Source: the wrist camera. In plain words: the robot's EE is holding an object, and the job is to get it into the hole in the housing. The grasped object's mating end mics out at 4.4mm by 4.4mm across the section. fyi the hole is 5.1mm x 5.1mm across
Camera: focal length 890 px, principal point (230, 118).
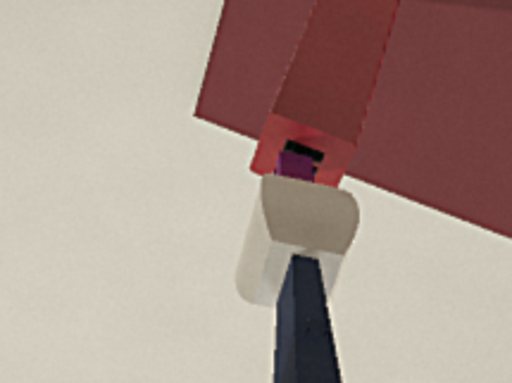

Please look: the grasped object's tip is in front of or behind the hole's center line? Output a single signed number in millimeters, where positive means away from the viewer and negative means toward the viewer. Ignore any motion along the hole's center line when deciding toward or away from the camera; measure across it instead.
0.0
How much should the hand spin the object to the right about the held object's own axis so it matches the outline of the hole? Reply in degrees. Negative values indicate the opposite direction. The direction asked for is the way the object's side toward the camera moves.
2.5
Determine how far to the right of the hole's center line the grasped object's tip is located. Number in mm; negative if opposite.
-1.3
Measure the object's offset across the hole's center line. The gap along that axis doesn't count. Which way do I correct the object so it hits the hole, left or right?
right
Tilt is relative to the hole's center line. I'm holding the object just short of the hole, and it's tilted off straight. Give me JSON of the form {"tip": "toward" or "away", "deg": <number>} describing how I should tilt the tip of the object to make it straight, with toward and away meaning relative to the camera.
{"tip": "toward", "deg": 17.8}
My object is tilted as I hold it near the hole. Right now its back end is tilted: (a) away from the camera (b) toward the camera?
b
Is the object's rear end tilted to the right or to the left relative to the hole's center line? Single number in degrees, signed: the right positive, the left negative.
11.7
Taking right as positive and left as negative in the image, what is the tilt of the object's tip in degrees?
-11.7°
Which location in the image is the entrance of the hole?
(300, 158)
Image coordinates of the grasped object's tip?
(290, 158)
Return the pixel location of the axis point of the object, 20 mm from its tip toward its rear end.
(295, 247)
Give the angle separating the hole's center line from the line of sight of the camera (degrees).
46.2
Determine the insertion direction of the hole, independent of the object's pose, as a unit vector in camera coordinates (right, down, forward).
[0.30, -0.65, 0.70]
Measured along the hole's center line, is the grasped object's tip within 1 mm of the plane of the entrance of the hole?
yes
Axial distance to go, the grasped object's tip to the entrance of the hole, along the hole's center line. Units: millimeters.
0.6 mm
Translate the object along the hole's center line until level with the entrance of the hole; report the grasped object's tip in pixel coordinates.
(292, 155)
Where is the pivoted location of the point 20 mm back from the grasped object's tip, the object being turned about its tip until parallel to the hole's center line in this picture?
(248, 273)
